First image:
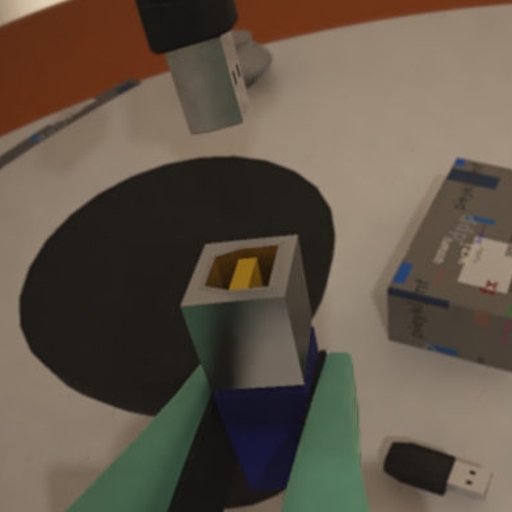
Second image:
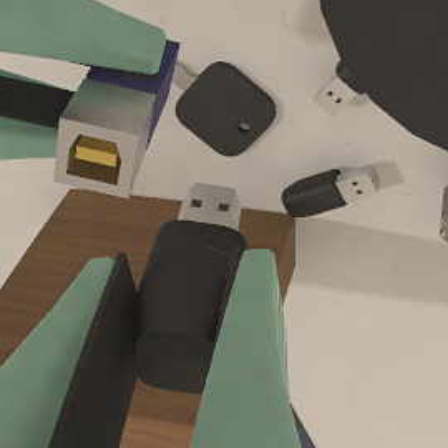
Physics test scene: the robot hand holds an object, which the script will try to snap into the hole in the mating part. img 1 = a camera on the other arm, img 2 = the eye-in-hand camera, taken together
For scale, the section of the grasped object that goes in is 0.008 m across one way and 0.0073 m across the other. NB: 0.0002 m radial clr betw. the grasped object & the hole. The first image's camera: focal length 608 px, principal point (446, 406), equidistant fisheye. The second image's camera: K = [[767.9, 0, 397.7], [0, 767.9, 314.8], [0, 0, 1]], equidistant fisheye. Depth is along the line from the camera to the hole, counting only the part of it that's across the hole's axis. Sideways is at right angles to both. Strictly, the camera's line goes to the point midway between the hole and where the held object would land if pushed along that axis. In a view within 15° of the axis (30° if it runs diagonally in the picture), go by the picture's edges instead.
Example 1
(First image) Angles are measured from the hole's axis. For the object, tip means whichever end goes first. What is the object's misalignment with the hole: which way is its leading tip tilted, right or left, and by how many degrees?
Right, 6 degrees
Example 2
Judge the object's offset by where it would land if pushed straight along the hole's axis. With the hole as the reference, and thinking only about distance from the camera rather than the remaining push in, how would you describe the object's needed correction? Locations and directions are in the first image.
Closer to the camera
